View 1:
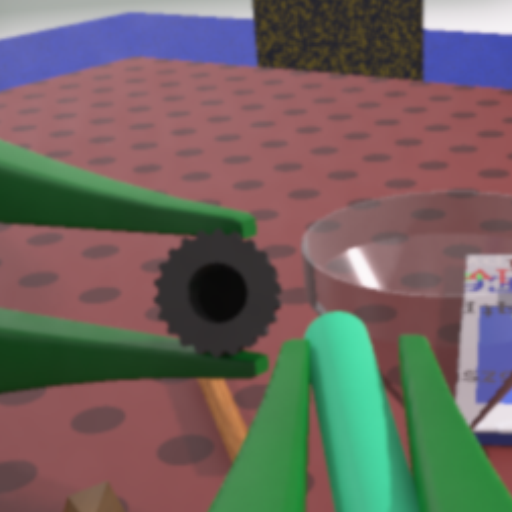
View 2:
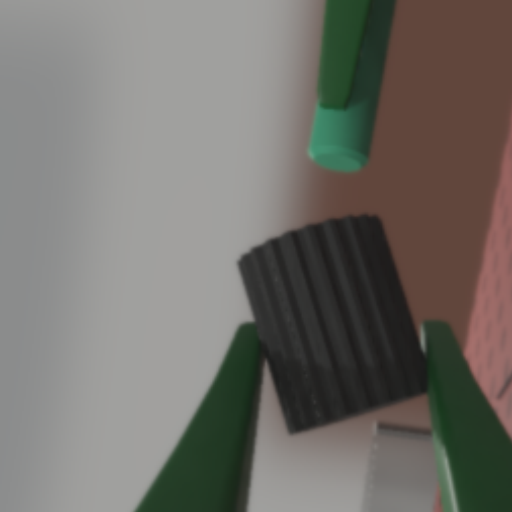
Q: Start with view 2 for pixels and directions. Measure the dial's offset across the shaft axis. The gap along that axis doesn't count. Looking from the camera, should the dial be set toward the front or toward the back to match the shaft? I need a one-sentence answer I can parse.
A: It should be set toward the back.
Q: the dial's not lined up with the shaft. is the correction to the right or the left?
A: to the right
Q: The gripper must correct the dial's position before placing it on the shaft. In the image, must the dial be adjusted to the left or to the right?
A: To the right
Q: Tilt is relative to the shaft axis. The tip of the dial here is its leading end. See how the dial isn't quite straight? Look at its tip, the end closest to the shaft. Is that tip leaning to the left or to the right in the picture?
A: Left
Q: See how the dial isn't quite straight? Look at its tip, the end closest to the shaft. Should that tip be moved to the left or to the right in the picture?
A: Right
